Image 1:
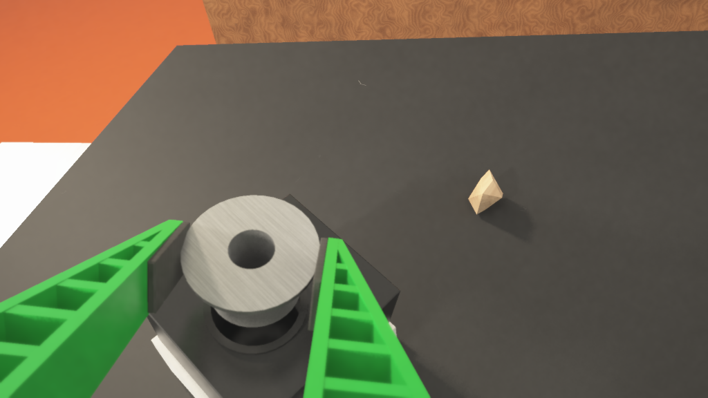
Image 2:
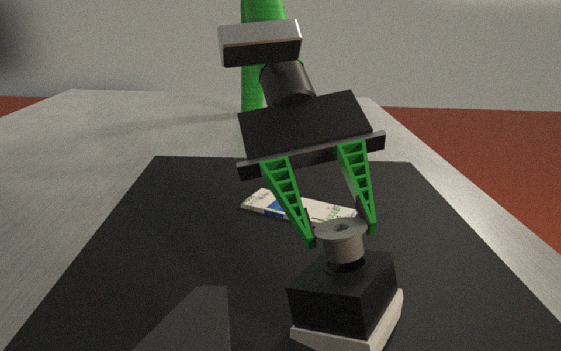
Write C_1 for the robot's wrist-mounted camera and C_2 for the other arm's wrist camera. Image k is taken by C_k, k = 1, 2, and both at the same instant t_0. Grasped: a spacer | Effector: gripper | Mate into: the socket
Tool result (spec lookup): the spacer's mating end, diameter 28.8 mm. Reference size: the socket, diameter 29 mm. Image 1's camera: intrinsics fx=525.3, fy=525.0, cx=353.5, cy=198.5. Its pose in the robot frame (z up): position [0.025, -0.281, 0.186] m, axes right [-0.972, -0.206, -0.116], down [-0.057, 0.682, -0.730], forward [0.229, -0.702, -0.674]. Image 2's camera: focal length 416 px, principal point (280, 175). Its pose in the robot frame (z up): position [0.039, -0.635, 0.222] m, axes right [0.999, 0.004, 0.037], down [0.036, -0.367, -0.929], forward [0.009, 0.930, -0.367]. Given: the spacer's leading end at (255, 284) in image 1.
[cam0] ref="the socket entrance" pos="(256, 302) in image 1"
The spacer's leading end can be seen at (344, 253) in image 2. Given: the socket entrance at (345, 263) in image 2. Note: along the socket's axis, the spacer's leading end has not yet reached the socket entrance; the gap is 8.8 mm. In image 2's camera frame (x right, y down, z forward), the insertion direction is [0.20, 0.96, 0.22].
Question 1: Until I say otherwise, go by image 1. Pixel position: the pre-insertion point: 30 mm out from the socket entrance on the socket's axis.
(249, 257)
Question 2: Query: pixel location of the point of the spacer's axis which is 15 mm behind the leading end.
(252, 259)
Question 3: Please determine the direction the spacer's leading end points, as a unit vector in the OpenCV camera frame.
[-0.09, 0.61, 0.79]
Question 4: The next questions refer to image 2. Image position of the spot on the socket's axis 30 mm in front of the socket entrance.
(338, 226)
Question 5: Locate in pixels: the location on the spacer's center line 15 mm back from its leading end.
(341, 235)
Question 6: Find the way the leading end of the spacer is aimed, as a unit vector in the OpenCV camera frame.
[0.20, 0.95, 0.25]
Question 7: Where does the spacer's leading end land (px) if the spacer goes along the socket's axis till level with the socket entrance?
(346, 264)
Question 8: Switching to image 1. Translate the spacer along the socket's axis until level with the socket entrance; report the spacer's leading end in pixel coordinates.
(257, 296)
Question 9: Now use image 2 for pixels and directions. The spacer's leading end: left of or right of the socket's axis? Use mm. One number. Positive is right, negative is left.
0
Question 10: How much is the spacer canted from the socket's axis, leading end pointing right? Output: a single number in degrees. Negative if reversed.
0
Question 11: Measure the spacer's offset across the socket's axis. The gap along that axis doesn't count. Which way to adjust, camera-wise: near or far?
Far.
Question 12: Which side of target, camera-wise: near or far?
Near.
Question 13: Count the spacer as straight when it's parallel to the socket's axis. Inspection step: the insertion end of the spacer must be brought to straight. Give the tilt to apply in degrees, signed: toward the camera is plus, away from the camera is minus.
2°
